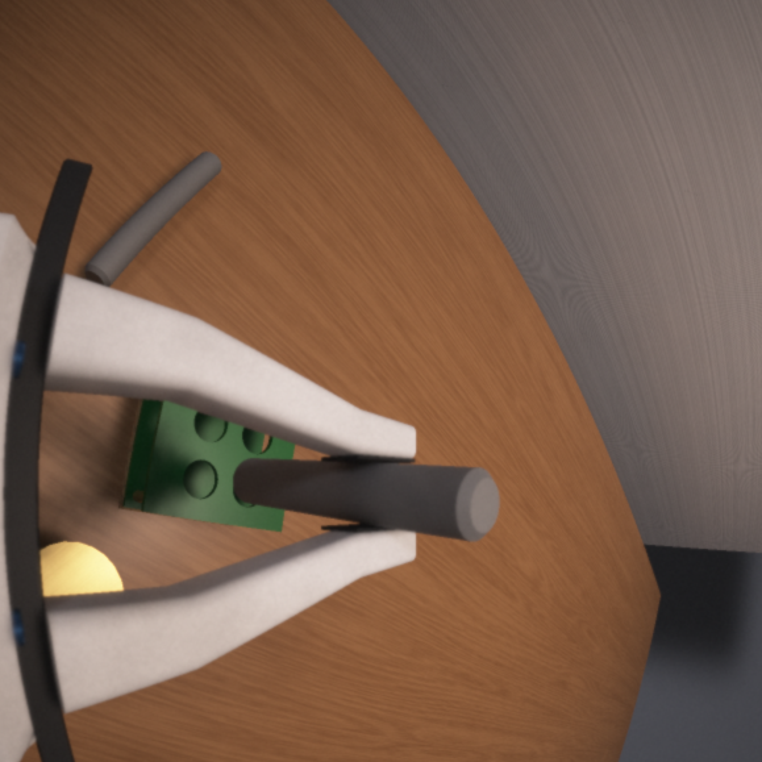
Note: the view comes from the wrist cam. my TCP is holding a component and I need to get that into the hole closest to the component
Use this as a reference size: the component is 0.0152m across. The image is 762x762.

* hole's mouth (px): [201, 479]
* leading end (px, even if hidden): [249, 480]
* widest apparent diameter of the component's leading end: 33 px
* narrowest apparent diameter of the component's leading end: 28 px
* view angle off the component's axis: 30°
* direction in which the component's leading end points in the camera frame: [-0.77, -0.07, 0.64]
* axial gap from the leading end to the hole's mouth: 35 mm
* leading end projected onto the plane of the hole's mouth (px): [206, 479]
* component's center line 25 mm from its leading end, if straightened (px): [291, 481]
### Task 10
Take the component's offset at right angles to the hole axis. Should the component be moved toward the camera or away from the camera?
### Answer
toward the camera
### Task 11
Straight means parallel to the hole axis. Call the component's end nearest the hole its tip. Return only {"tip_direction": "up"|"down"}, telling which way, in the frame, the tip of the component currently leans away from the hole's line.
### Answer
{"tip_direction": "up"}
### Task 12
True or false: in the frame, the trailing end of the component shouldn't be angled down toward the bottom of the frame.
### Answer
True
